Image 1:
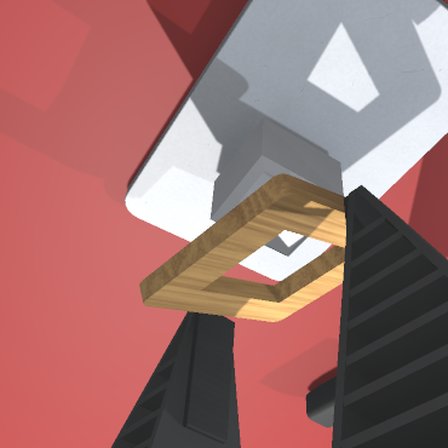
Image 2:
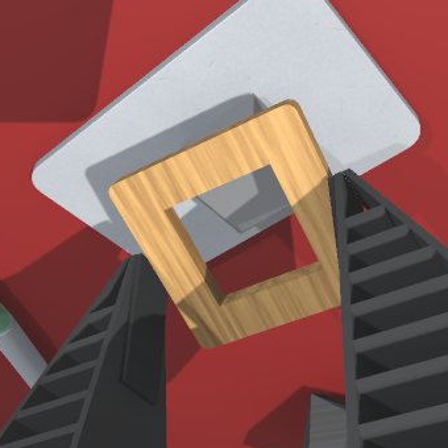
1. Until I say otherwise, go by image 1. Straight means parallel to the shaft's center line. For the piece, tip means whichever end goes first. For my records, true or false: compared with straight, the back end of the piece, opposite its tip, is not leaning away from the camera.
False
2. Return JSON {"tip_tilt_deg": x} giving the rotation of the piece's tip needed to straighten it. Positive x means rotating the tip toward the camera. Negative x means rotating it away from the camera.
{"tip_tilt_deg": -18}
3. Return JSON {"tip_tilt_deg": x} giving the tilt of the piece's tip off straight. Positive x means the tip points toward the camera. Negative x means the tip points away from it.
{"tip_tilt_deg": 18}
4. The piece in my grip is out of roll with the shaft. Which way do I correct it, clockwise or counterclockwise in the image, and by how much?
Counterclockwise, by 10°.
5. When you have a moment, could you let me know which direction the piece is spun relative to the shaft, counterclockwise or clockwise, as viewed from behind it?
Clockwise
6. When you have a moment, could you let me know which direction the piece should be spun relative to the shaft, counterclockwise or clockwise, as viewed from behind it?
Counterclockwise
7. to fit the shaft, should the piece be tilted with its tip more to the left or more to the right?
right
